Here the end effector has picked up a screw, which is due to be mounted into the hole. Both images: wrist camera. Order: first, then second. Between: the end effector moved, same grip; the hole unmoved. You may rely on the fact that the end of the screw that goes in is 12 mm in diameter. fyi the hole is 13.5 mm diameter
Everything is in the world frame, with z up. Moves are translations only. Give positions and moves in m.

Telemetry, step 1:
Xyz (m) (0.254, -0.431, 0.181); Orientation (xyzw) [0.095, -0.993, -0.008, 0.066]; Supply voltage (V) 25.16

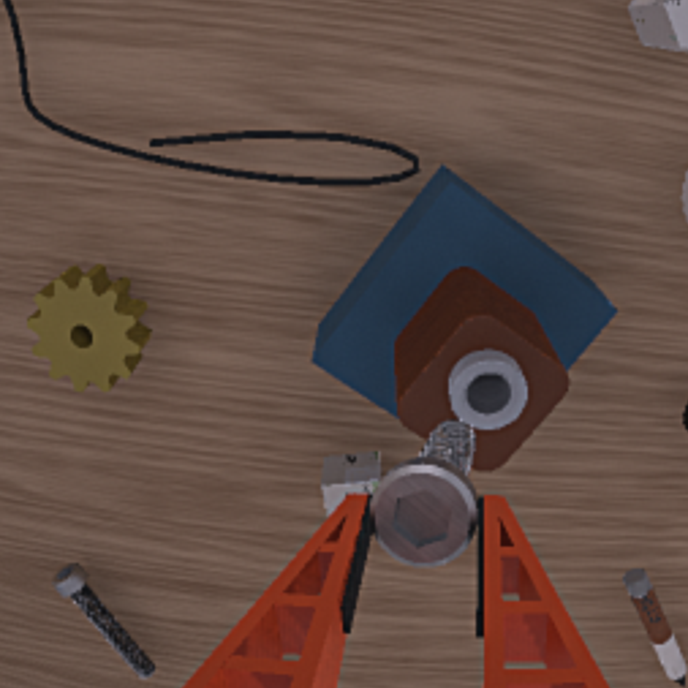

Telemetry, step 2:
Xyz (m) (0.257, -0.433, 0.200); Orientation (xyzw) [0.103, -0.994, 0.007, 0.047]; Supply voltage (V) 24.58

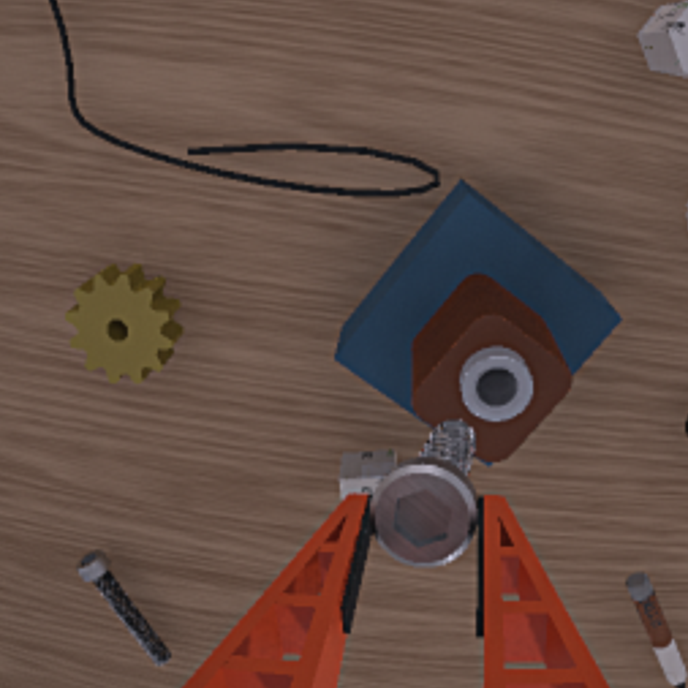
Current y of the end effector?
-0.433 m

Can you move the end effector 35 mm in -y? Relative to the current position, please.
(0.000, -0.035, 0.000)

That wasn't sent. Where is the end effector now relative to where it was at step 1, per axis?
(0.003, -0.002, 0.019)
